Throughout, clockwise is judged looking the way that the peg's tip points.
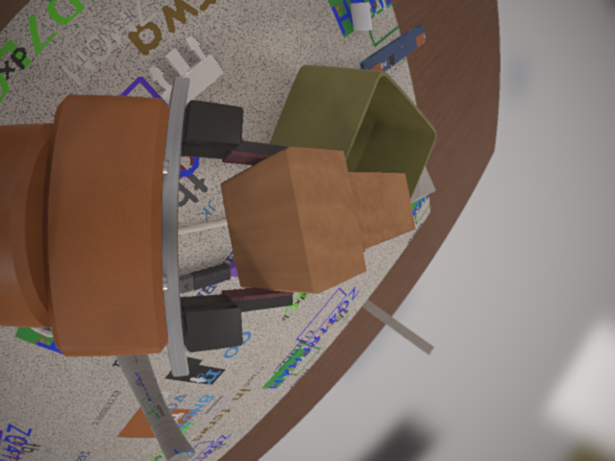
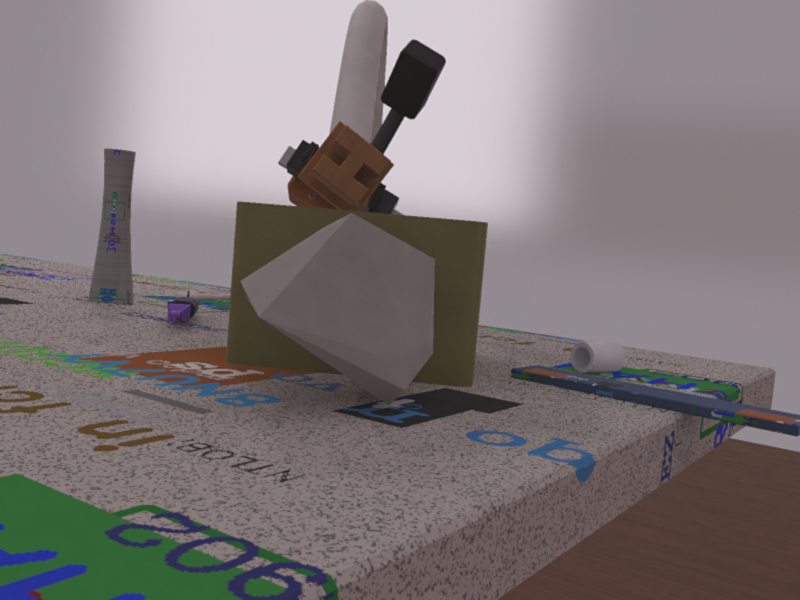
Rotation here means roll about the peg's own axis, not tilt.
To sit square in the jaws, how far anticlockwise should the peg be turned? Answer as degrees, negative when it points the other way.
-6.6

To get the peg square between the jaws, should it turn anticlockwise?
No
